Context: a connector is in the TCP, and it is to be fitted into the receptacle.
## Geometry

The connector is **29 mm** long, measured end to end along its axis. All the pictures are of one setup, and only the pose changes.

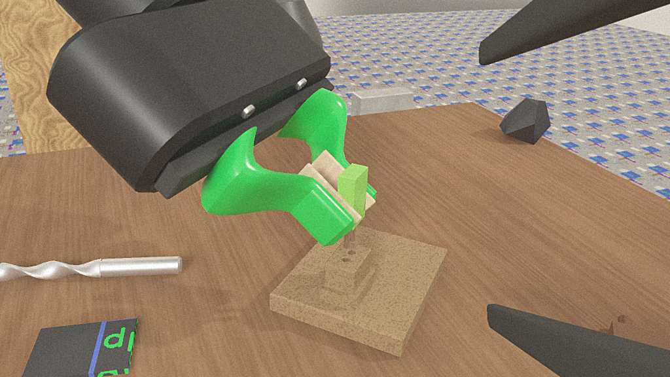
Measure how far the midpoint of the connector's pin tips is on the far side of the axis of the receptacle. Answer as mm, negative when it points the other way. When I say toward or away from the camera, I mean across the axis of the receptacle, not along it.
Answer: 0
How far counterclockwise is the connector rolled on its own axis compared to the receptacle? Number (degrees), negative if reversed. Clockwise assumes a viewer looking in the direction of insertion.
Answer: 0
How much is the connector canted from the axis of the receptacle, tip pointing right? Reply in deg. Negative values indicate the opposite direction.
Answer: 0
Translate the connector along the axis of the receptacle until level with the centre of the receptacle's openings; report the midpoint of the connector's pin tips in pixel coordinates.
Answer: [348, 255]
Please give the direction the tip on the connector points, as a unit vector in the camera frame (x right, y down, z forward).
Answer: [-0.03, 0.88, 0.47]

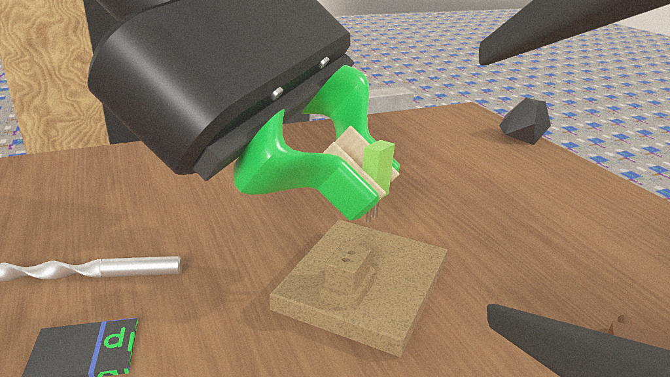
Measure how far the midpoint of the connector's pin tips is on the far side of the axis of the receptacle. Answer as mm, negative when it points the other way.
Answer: 11
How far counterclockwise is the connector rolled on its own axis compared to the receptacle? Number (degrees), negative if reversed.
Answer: -9
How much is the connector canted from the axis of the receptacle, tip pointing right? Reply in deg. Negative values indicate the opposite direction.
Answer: -2
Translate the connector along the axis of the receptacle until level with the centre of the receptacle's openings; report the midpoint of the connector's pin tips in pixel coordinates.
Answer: [369, 240]
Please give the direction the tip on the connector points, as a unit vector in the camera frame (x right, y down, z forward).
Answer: [-0.07, 0.92, 0.39]

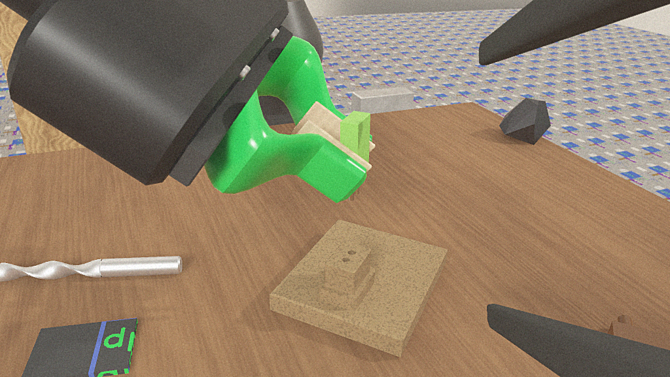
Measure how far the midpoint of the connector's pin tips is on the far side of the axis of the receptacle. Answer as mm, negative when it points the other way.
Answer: 3
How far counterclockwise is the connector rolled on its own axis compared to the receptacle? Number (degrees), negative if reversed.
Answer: 2
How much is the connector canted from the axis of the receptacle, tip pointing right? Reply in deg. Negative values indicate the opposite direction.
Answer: 2
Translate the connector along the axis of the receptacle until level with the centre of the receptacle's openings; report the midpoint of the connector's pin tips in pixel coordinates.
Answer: [350, 250]
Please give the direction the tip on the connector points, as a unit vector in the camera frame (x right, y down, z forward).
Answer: [0.00, 0.88, 0.47]

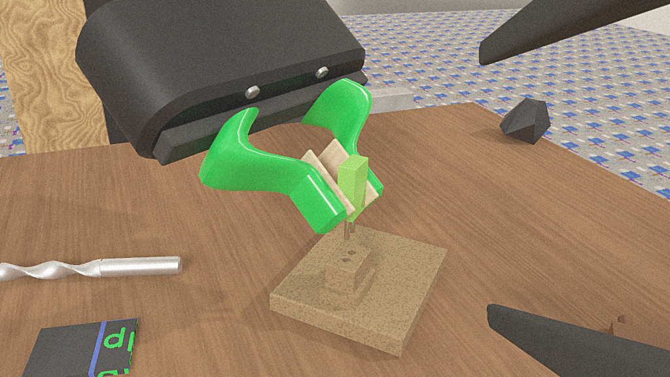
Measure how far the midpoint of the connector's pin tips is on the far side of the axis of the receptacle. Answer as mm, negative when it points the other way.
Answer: 0
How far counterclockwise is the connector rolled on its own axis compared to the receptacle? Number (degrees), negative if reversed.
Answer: 0
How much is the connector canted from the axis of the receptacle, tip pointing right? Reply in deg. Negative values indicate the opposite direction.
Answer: 0
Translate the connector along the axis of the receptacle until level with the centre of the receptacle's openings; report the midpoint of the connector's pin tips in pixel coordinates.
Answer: [348, 254]
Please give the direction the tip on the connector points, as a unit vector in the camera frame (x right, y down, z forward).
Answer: [-0.03, 0.88, 0.47]

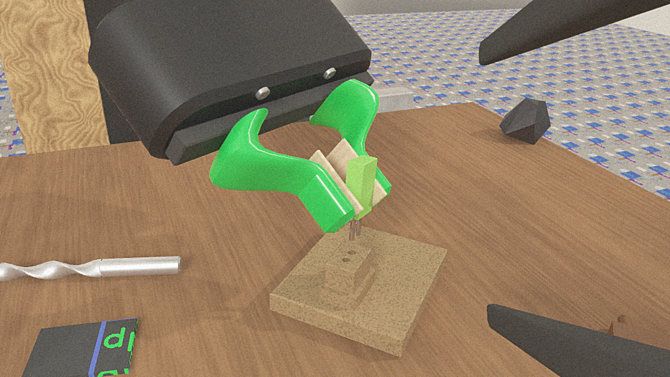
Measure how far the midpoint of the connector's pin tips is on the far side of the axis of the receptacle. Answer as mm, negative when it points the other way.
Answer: 1
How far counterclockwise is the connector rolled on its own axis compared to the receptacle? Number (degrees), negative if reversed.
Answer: -3
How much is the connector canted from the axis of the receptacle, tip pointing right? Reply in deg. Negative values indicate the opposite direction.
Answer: -2
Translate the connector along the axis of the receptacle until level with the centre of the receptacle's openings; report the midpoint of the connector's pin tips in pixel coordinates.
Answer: [353, 254]
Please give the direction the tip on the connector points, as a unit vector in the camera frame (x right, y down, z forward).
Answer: [-0.09, 0.94, 0.33]

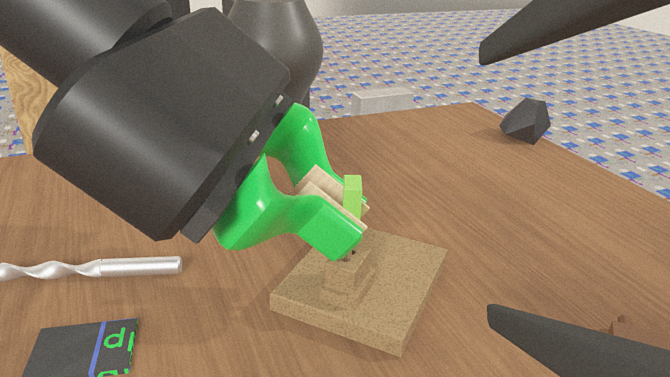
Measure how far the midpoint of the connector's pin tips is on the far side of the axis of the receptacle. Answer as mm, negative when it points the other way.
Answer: 0
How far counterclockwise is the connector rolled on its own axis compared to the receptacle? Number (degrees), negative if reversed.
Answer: 24
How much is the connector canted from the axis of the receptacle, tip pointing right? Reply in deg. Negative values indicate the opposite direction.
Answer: 0
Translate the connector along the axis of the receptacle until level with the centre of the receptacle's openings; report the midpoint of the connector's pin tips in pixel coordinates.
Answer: [348, 254]
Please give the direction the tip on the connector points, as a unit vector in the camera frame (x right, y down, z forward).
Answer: [-0.04, 0.89, 0.46]

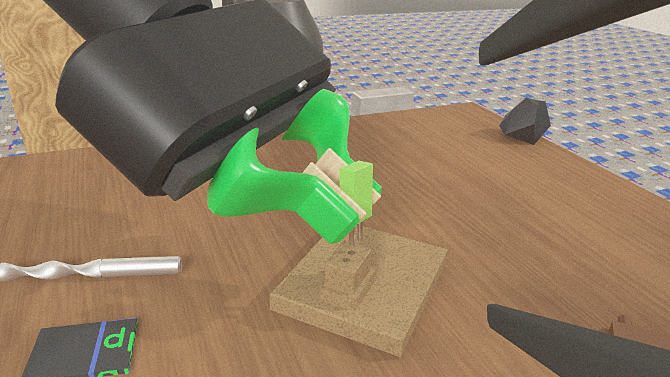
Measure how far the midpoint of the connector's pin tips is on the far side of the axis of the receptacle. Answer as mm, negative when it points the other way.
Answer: 1
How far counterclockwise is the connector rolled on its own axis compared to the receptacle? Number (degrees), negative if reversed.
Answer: -13
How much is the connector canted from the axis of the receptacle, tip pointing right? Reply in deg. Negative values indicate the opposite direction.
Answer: 3
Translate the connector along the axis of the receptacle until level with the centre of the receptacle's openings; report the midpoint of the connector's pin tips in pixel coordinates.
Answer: [355, 254]
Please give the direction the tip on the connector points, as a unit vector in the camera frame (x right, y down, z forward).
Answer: [0.01, 0.94, 0.34]

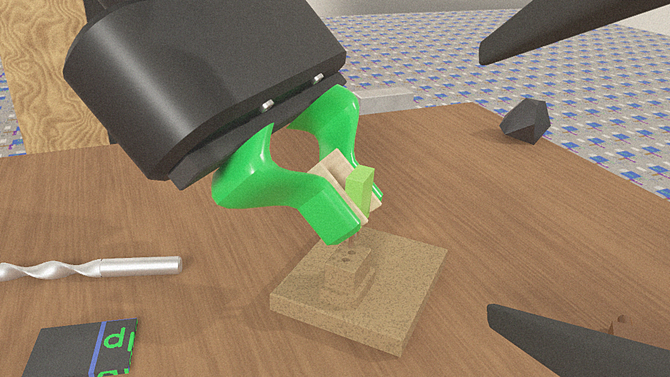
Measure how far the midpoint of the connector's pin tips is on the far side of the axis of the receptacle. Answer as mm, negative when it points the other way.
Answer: 1
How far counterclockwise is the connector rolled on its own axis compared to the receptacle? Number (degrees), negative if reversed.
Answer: 2
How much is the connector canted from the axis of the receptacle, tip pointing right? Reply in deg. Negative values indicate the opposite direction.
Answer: -2
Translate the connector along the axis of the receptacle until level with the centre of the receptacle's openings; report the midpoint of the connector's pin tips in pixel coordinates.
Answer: [352, 253]
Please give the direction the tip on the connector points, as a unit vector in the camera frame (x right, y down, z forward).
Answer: [-0.07, 0.86, 0.50]
